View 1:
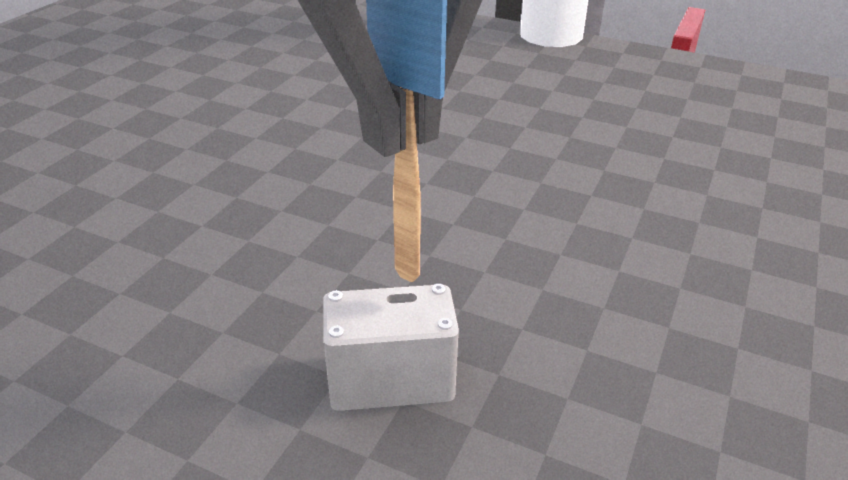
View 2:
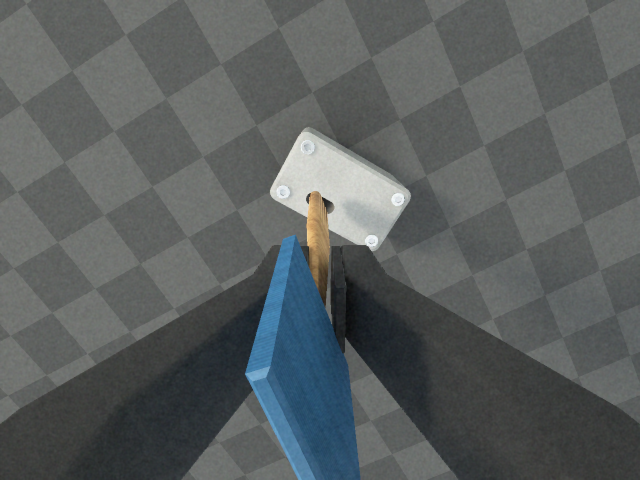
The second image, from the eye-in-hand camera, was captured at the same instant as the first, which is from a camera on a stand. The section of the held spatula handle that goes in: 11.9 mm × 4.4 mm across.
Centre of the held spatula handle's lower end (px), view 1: (407,277)
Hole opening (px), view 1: (401,298)
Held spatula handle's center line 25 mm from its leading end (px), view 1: (406,230)
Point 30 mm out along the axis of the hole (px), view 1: (401,243)
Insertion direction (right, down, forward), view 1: [-0.01, 0.79, 0.61]
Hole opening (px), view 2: (320,203)
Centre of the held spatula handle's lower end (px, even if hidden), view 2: (318,202)
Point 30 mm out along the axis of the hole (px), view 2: (320,222)
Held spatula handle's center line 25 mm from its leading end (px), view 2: (318,219)
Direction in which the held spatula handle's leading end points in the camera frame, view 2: [0.00, -0.32, 0.95]
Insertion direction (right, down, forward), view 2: [0.00, -0.32, 0.95]
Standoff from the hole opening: 14 mm
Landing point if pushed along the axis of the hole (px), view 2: (318,195)
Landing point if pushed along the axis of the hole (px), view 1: (407,302)

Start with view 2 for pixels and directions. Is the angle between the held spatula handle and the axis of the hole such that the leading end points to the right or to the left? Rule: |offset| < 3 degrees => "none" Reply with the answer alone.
none

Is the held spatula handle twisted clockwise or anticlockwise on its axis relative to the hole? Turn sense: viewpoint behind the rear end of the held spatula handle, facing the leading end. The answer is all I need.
Clockwise

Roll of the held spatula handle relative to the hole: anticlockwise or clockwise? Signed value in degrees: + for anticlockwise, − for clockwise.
-40

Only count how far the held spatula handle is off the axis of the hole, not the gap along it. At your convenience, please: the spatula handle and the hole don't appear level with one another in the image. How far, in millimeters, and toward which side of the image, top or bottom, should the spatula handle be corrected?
Toward the bottom, 3 mm

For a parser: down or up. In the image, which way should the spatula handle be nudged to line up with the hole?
down

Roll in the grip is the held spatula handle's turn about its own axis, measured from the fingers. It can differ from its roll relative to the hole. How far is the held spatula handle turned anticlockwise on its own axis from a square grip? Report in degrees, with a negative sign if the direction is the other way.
+20
